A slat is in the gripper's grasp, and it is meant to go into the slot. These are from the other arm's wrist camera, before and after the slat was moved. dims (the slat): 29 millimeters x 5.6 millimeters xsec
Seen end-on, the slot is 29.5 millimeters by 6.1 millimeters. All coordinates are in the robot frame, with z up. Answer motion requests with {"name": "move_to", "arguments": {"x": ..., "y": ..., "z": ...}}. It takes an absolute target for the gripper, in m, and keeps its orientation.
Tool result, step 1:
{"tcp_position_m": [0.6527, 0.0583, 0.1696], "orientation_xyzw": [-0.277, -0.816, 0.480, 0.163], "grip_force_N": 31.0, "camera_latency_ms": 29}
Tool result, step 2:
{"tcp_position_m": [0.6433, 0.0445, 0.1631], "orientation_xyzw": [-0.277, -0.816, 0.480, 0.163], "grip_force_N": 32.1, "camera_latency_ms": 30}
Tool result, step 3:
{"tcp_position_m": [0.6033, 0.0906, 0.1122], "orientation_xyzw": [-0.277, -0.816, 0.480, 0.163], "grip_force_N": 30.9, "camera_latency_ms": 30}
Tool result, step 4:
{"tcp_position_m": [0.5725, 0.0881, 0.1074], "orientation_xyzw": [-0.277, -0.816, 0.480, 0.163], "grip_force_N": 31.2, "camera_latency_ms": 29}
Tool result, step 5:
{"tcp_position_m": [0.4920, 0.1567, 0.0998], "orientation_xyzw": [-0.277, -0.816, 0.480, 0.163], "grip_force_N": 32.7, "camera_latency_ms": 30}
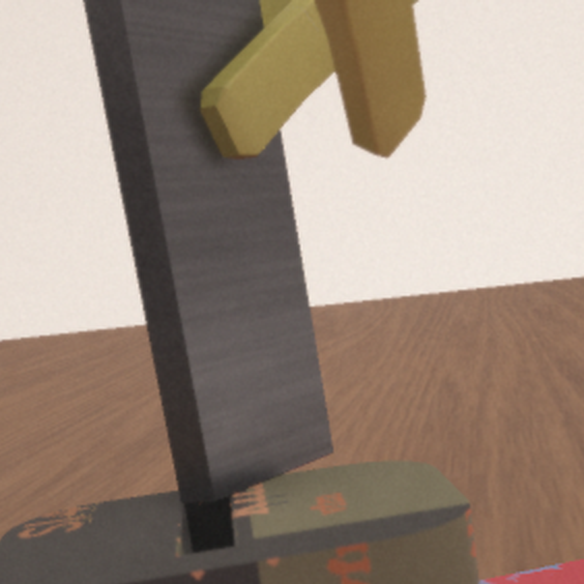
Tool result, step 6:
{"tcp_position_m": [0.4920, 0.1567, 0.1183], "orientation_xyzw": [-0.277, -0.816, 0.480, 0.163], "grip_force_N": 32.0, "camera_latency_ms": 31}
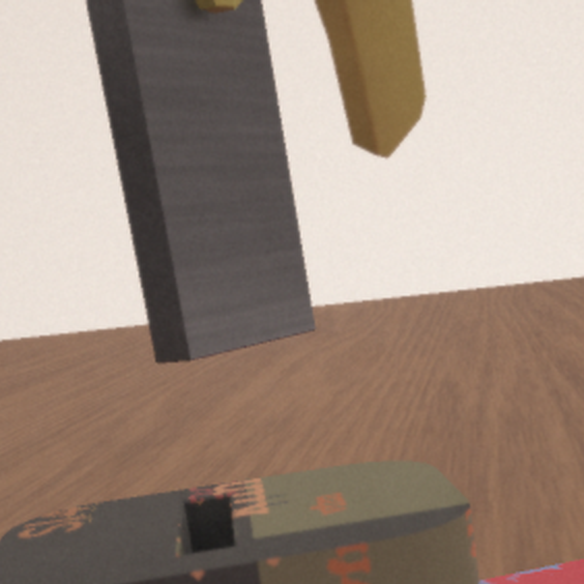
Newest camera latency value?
31 ms

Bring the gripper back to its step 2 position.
{"name": "move_to", "arguments": {"x": 0.6433, "y": 0.0445, "z": 0.1631}}
